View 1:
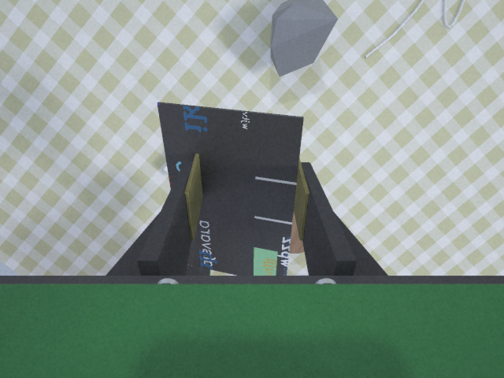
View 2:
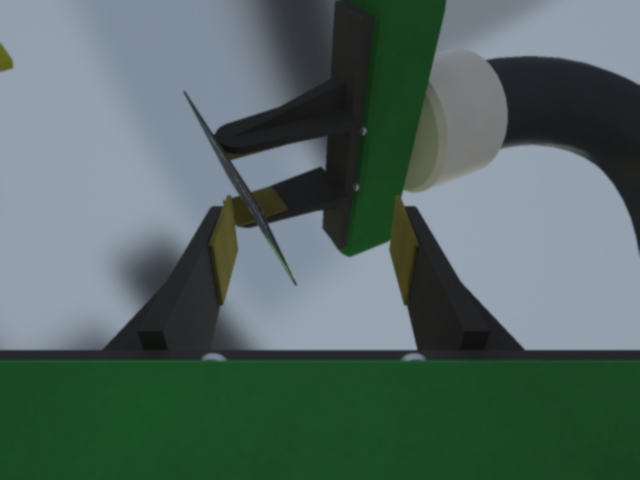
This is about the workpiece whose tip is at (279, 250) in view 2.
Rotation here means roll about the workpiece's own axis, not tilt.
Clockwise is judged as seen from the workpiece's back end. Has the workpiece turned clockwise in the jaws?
yes
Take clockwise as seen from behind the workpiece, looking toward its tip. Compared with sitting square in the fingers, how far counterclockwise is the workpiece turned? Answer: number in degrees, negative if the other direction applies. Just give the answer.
-15
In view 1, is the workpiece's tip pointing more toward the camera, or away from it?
away
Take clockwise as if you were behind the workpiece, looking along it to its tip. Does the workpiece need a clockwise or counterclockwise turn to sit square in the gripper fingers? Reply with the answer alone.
counterclockwise
